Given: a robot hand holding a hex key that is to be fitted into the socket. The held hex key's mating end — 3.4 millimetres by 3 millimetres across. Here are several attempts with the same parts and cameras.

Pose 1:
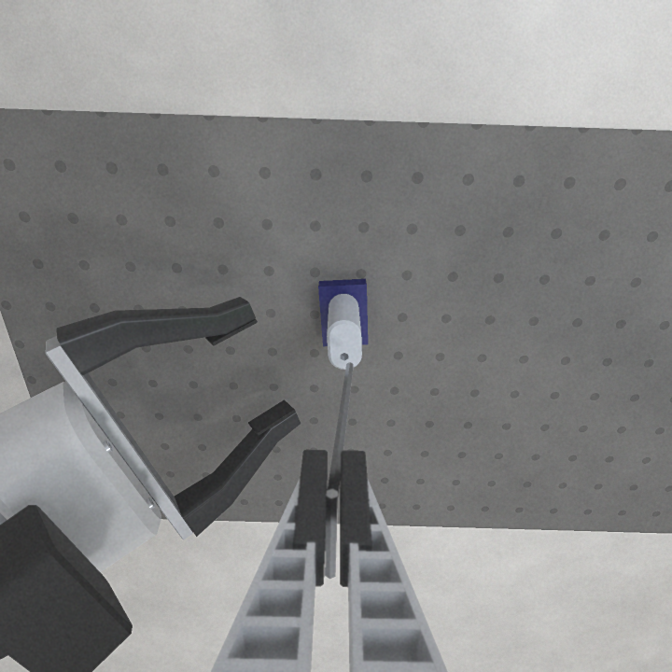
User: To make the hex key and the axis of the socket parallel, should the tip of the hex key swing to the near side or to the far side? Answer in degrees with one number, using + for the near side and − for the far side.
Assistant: 4
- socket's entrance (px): [344, 356]

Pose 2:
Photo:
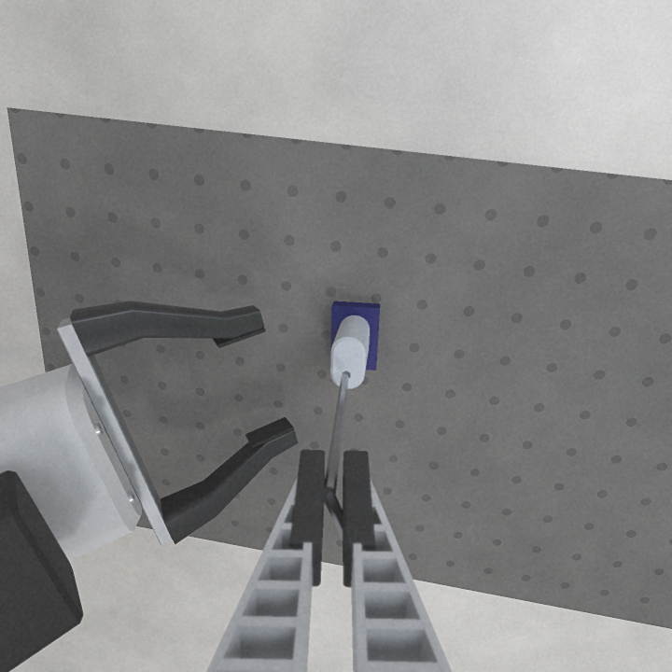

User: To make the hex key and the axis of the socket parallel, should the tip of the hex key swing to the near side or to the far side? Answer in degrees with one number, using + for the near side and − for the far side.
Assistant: 3
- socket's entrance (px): [346, 374]

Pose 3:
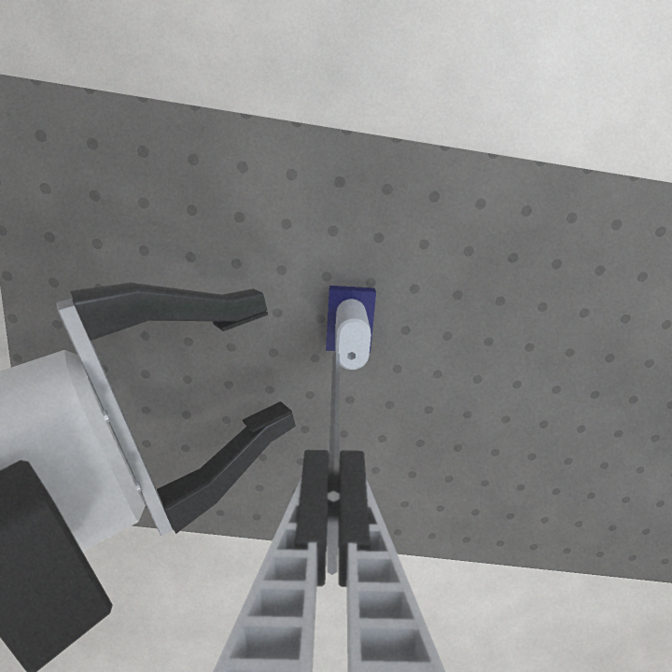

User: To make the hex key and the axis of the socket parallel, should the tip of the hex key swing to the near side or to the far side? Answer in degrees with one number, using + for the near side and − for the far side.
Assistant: -6
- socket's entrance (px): [351, 355]

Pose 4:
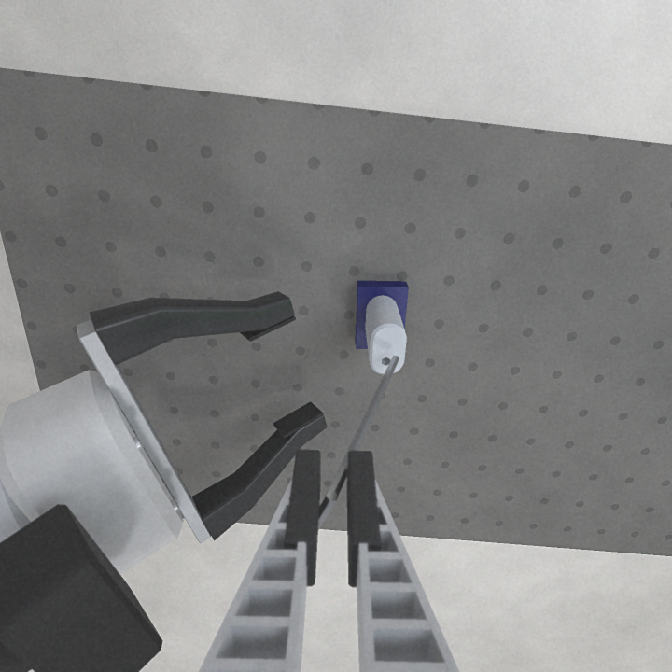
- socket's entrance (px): [386, 361]

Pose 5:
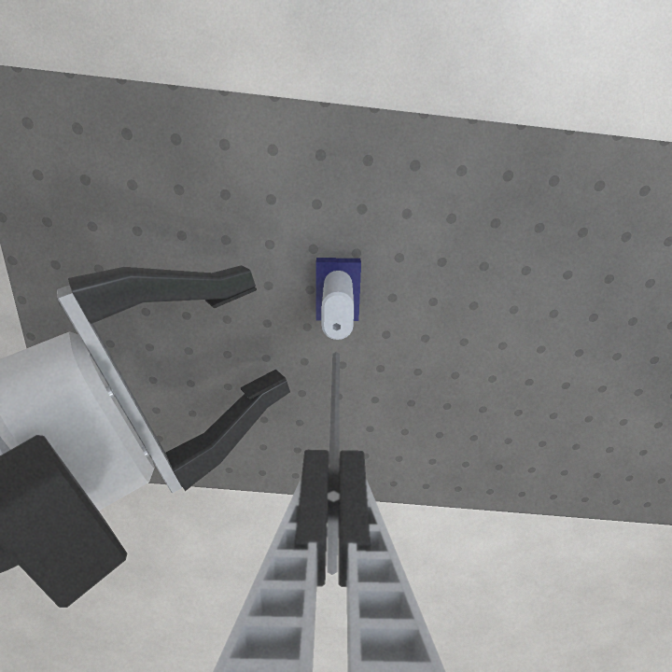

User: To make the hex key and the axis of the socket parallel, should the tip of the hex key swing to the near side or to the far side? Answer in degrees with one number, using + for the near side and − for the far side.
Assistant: 0
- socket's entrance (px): [336, 326]

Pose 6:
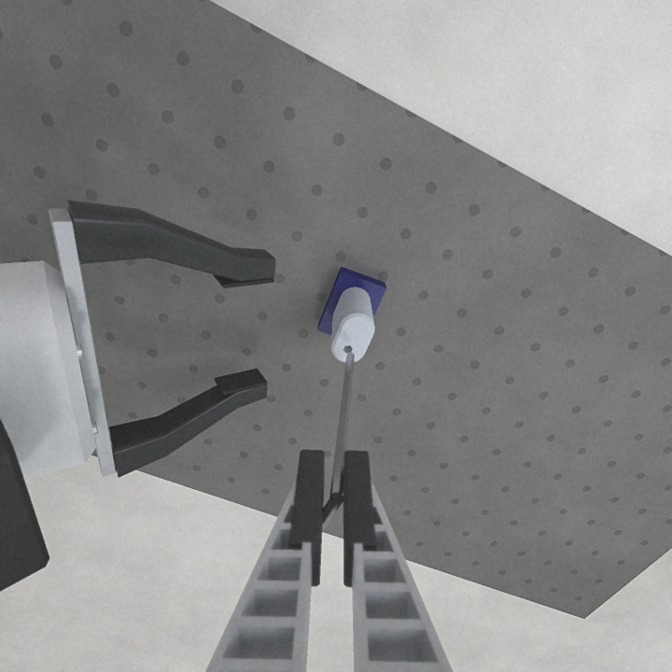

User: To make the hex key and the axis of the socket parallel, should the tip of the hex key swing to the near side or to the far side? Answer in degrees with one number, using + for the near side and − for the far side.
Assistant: 0
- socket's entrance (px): [347, 349]

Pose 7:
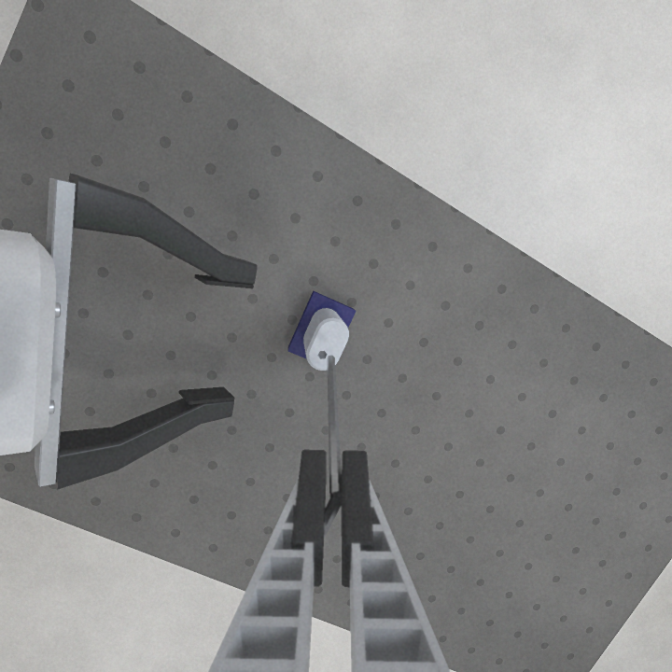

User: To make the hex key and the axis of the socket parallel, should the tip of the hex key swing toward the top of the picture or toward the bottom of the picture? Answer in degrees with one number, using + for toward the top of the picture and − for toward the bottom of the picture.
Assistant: -14
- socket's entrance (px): [322, 354]
